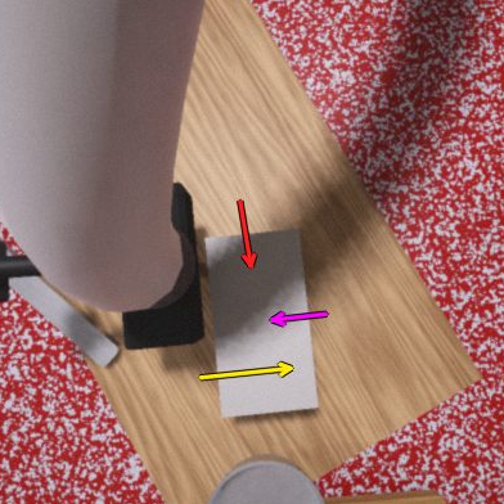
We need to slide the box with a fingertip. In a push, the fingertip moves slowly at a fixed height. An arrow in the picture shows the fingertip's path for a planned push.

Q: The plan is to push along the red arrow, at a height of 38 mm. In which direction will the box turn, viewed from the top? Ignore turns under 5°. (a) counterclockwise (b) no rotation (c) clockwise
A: b
